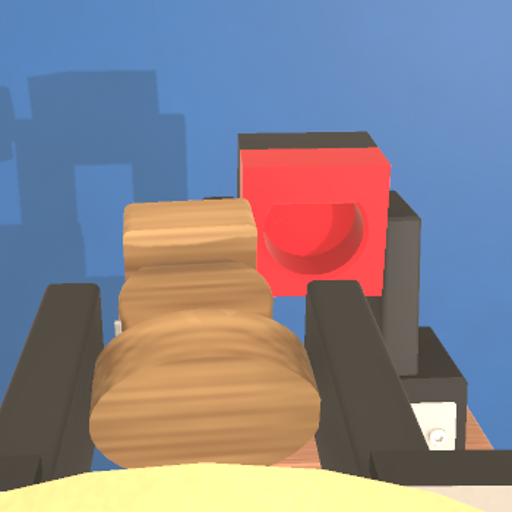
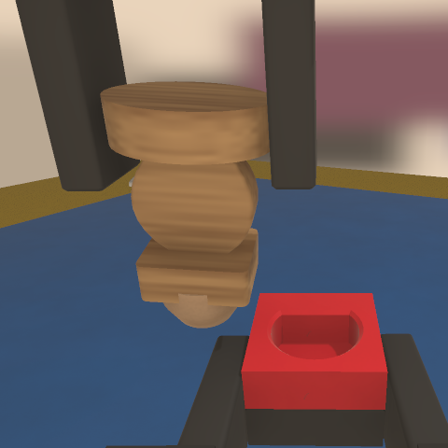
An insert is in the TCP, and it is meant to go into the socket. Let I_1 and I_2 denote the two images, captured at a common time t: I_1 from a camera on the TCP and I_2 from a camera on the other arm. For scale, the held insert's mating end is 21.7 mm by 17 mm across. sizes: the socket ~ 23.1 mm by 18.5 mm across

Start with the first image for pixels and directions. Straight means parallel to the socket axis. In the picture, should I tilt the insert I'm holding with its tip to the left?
No
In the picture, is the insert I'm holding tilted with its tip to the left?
Yes
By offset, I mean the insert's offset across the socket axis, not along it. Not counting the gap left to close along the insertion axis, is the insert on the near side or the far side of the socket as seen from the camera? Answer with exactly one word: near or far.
near
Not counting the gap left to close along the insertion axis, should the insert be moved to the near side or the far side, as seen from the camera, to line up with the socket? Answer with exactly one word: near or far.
far
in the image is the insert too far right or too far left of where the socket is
too far left
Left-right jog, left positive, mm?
-29 mm
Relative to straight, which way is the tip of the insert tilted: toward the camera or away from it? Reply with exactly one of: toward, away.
toward
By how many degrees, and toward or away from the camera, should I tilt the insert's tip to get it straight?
7 degrees, away from the camera.
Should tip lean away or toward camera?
away
